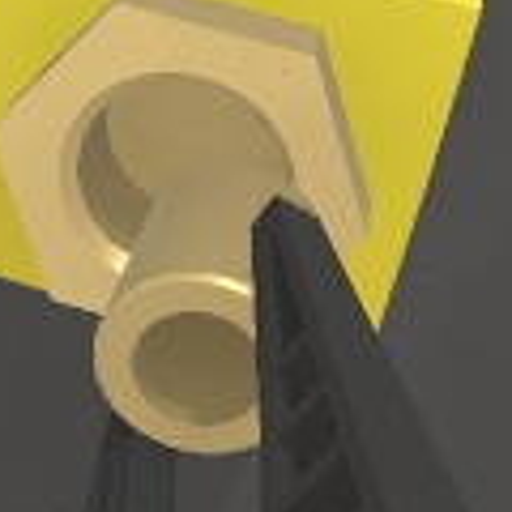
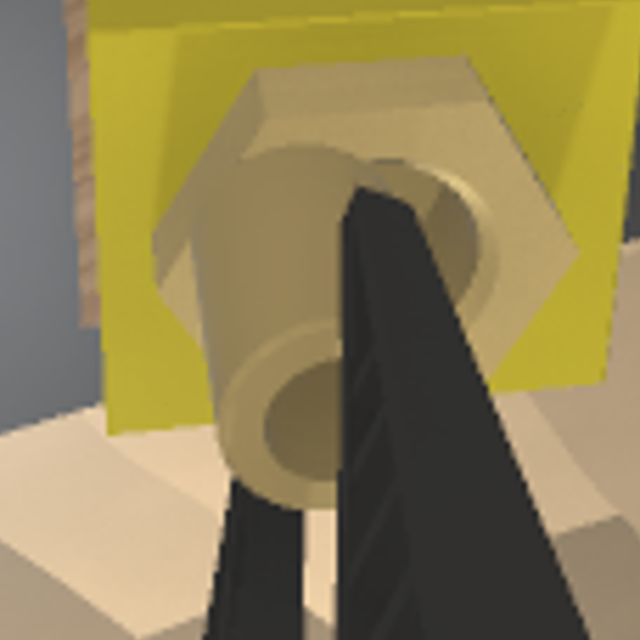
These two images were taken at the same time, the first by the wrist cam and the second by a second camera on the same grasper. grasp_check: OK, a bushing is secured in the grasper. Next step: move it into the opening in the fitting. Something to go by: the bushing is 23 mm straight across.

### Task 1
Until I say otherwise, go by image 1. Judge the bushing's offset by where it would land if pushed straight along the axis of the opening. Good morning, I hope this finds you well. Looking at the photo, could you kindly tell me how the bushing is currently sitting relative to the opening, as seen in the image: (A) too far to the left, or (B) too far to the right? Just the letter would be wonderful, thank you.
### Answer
B

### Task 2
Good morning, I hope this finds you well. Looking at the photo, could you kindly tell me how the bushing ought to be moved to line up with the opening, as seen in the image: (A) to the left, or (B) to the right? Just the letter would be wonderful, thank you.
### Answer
A

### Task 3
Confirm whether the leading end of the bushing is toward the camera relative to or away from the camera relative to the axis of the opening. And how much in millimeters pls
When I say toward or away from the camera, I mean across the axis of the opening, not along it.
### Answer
away, 5 mm

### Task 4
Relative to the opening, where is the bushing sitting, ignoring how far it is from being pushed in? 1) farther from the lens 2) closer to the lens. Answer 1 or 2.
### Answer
1
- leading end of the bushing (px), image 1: (235, 248)
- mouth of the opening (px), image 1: (175, 185)
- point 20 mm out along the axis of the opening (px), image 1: (143, 261)
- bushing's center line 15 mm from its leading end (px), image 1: (217, 308)
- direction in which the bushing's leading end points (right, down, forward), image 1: [0.15, -0.23, 0.96]
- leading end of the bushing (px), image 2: (295, 234)
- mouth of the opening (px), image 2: (373, 272)
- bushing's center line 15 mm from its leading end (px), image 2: (317, 325)
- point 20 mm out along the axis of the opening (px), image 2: (413, 398)
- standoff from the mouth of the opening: 0 mm
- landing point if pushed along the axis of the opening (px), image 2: (294, 233)
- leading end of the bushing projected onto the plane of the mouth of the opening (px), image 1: (235, 248)

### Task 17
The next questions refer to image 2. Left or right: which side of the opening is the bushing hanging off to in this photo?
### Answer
left

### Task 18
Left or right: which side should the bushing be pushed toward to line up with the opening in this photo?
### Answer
right
